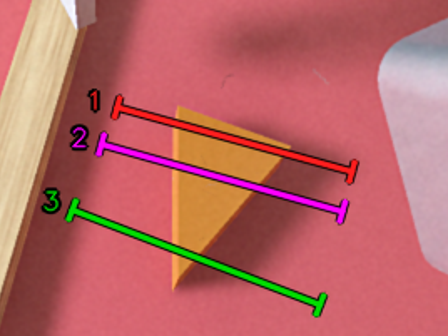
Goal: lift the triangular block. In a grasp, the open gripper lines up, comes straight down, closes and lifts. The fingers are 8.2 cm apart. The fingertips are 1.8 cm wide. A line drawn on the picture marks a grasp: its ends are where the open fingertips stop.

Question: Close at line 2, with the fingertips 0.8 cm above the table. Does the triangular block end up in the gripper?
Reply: Yes.
